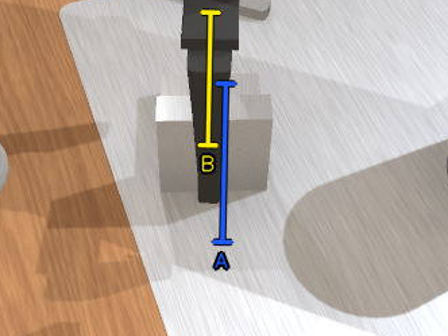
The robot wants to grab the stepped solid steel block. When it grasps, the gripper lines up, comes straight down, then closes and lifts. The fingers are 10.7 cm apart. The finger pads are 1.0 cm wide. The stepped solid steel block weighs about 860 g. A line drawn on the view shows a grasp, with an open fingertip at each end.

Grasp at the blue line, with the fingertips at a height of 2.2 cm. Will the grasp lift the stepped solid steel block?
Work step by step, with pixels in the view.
Open fingertips: (222, 242) and (225, 83)
Way in: clear.
The fingers overlap it by 3.8 cm from their tips.
Width at the pads: 1.7 cm
Once gripped, the pads press on it head-on.
Weight: about 860 g
Center of mass: (212, 132), 1.8 cm horizontally from the middle of where it's gripped
The pads can hold that.
Answer: Yes
